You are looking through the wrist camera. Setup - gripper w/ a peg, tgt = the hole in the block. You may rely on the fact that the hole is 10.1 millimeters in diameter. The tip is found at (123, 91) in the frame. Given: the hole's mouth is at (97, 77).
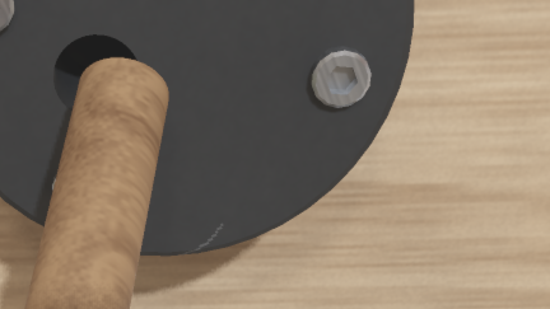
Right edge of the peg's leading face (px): (168, 97)
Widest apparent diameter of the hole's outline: 88 px
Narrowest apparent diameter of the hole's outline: 84 px
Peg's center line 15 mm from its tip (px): (100, 199)
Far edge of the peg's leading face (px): (125, 123)
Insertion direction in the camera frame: [0.00, -0.53, 0.84]
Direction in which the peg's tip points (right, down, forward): [0.16, -0.84, 0.52]
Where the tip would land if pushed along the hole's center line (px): (123, 59)
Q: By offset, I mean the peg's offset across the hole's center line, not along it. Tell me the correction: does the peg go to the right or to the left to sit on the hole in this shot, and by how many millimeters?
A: To the left, 3 millimeters
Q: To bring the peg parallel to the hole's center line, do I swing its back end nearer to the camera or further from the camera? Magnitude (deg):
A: Nearer, 26 degrees
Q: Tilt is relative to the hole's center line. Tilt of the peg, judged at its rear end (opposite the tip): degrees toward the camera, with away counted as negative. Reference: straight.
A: -26°
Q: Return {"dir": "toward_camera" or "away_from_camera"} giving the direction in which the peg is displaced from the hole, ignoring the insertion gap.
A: {"dir": "toward_camera"}
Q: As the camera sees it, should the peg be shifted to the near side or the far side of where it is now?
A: the far side
